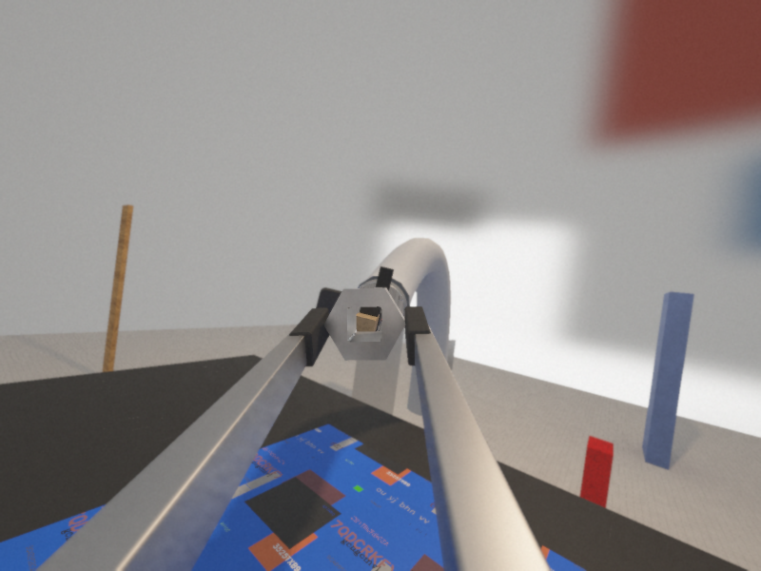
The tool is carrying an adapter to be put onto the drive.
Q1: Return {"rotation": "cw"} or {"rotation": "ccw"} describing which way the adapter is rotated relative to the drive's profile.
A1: {"rotation": "ccw"}
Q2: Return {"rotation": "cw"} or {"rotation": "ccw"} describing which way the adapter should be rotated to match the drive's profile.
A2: {"rotation": "cw"}
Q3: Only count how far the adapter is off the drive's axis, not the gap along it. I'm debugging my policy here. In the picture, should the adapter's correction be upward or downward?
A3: Downward
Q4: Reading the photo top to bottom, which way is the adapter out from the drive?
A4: Toward the top
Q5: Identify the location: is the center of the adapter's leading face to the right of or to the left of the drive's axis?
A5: Right
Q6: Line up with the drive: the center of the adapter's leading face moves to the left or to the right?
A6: Left
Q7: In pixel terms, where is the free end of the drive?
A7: x=362, y=328
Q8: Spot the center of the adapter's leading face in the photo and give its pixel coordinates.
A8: x=370, y=317
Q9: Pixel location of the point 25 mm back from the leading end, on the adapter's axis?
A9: x=365, y=323
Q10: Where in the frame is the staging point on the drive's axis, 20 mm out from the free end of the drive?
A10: x=357, y=334
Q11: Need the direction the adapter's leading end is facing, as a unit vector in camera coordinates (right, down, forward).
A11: [0.04, 0.00, 1.00]
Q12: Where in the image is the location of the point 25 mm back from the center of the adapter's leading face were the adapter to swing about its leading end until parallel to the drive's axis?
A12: x=365, y=323
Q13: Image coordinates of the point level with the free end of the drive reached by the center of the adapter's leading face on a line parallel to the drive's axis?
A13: x=374, y=312
